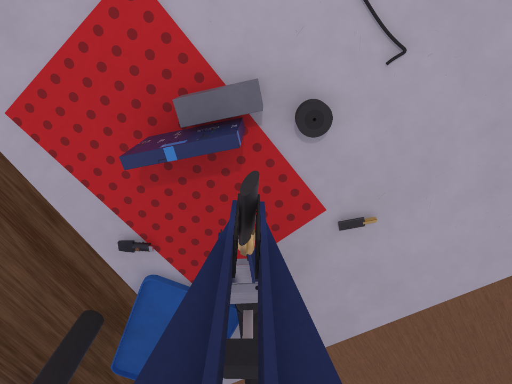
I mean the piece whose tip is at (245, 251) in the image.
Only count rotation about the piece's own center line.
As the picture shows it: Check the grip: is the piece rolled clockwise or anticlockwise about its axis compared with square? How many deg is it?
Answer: clockwise, 21 degrees
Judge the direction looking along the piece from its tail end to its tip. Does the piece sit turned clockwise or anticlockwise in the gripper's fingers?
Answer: clockwise
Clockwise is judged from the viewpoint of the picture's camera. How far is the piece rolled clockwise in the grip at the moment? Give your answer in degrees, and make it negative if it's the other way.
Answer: 21
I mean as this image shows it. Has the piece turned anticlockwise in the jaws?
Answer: no
